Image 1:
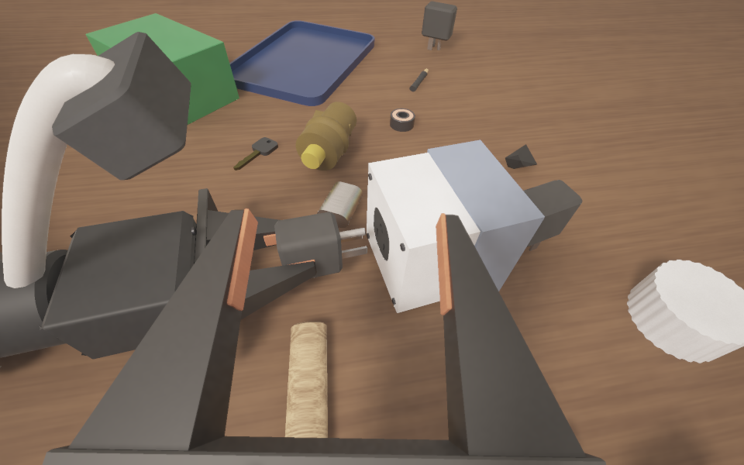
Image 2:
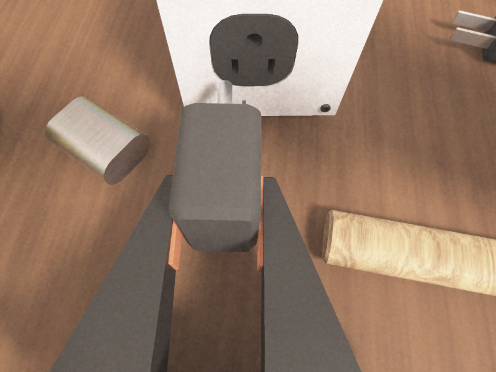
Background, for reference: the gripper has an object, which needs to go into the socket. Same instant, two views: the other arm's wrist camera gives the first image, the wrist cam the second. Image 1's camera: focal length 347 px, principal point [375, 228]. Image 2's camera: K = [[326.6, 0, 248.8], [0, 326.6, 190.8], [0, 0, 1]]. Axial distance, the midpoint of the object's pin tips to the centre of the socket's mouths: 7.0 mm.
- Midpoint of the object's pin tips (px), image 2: [226, 95]
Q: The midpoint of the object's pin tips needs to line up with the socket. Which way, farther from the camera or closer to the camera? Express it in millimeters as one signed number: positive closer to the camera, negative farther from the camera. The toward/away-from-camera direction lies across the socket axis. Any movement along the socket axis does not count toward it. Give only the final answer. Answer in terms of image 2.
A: 11.6
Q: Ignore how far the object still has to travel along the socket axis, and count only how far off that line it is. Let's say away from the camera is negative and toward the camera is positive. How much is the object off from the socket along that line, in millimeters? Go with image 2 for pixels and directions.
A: -11.6 mm
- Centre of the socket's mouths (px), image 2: [253, 55]
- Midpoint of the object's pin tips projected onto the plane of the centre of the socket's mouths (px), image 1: [375, 234]
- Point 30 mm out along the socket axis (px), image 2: [256, 130]
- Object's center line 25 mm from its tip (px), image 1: [325, 244]
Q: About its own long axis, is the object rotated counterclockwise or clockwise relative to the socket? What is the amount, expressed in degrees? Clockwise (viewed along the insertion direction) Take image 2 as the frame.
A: 0 degrees
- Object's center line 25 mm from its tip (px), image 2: [223, 156]
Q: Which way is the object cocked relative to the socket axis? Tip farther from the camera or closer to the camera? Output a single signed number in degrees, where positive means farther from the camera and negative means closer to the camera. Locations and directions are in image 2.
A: 0
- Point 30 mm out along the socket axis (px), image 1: [331, 245]
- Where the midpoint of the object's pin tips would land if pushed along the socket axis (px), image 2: [226, 80]
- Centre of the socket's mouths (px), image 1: [380, 234]
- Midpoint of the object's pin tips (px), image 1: [364, 237]
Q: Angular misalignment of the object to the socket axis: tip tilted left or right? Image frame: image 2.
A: Right
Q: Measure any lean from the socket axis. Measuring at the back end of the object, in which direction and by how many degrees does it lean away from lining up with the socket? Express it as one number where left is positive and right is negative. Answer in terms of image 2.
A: +2°
